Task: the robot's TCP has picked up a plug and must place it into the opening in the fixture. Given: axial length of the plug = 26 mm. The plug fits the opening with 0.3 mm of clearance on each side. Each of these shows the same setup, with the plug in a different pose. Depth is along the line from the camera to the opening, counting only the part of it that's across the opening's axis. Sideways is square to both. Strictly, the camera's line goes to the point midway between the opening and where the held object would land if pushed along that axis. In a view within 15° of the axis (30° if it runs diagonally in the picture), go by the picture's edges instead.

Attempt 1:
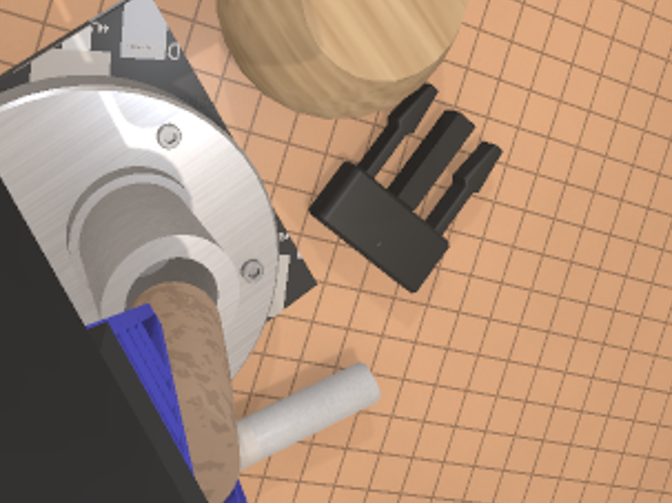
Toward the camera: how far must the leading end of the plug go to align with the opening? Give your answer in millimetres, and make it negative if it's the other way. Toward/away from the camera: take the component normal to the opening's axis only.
-5
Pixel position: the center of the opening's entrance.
(172, 302)

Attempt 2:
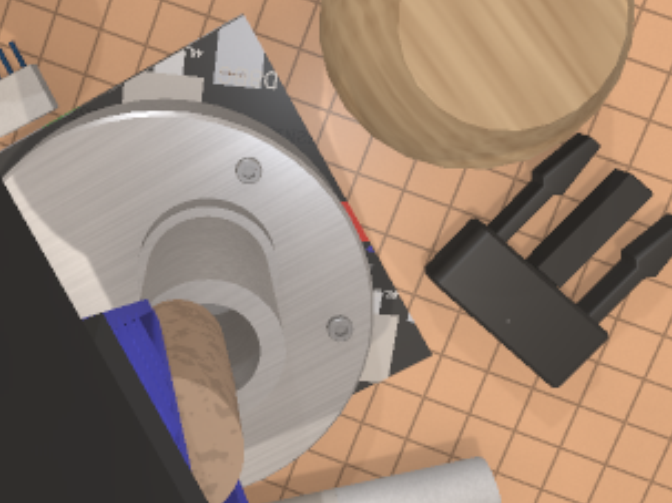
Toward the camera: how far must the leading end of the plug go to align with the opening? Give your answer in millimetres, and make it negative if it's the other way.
-4
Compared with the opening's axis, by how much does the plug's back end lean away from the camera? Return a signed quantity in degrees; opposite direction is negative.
-6
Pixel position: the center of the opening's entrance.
(208, 351)

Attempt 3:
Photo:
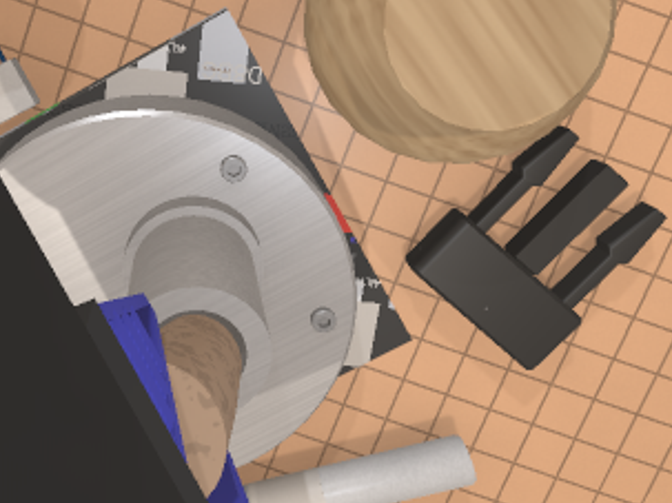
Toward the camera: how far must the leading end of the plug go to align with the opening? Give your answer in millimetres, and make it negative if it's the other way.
-3
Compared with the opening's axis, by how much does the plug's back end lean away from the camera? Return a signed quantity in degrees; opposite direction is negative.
-18
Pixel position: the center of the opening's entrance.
(195, 356)

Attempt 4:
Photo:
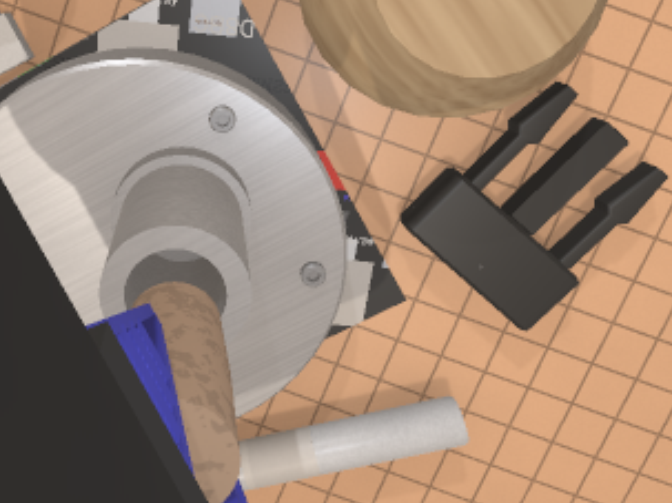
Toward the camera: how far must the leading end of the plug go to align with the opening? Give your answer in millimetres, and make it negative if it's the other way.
0
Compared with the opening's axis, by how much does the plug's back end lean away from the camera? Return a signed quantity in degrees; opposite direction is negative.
0
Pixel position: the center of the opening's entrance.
(175, 295)

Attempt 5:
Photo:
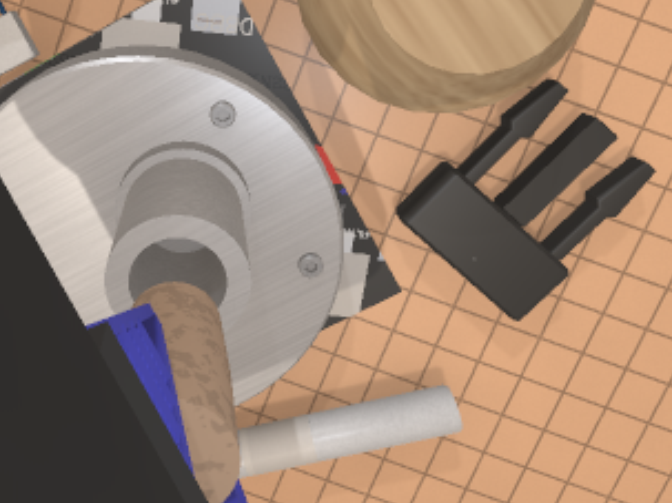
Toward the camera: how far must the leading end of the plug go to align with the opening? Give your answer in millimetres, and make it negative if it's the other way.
0
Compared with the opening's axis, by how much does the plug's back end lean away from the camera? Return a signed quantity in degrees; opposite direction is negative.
0
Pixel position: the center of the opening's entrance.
(177, 283)

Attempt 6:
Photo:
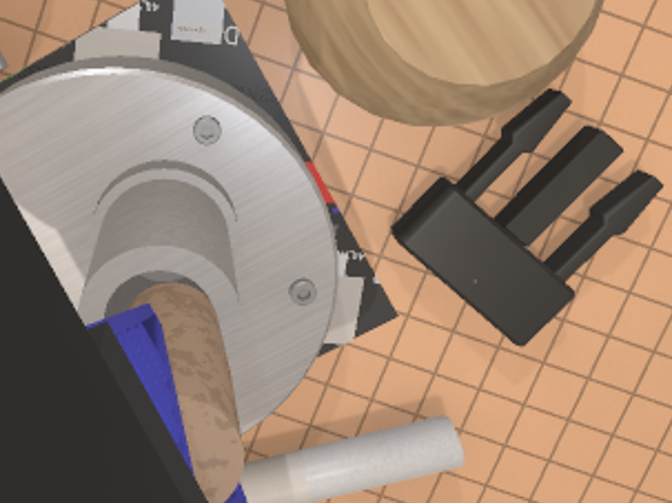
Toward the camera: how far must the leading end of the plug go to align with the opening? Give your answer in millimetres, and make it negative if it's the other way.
0
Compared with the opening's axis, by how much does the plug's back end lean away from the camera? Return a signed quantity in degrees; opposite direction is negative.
0
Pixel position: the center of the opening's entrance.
(159, 320)

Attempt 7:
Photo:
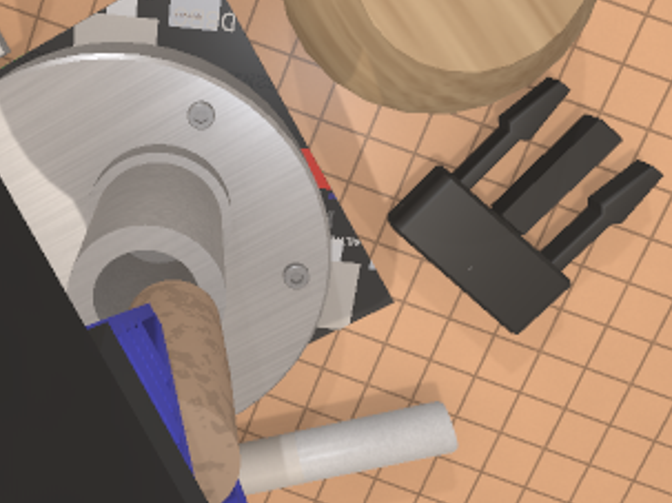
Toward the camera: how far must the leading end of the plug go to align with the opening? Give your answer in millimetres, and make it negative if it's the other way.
+1
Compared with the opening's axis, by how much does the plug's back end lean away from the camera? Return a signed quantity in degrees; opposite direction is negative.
+1
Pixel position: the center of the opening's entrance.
(146, 298)
